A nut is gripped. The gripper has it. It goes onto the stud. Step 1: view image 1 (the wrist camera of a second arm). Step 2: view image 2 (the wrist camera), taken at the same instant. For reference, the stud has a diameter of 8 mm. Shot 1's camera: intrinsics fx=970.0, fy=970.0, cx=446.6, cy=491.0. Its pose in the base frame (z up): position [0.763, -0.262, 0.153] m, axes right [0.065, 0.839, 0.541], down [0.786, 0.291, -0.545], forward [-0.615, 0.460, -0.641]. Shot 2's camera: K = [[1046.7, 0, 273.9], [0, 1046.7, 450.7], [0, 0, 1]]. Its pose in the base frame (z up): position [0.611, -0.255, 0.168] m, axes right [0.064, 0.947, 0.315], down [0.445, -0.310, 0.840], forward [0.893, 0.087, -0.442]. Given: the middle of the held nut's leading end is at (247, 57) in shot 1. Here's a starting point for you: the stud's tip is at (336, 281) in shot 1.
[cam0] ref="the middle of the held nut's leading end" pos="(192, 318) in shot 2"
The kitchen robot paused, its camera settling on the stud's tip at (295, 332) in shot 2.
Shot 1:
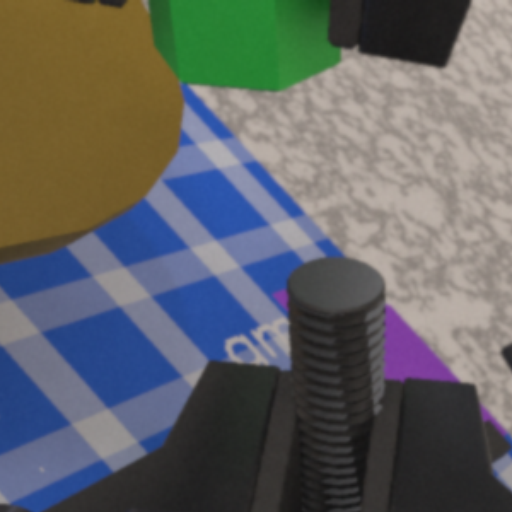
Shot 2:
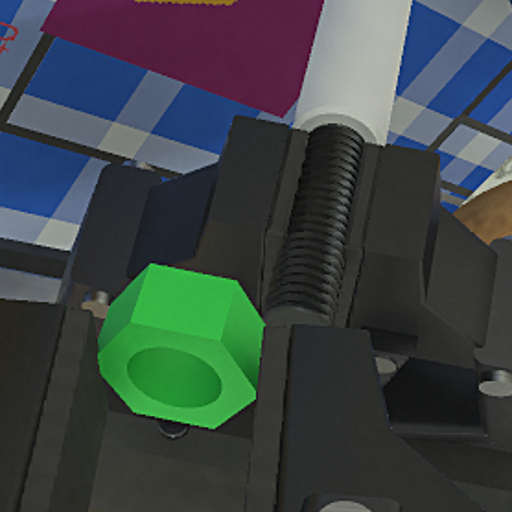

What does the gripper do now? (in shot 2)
Shift the nut 10 mm right and 12 mm away from the camera. Then push it straight on.
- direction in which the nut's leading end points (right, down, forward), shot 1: [-0.06, 0.71, 0.70]
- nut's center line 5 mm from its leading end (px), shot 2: (179, 362)
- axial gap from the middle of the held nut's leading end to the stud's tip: 11 mm
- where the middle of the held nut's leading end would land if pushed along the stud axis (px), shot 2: (219, 227)
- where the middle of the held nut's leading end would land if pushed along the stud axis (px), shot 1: (257, 188)
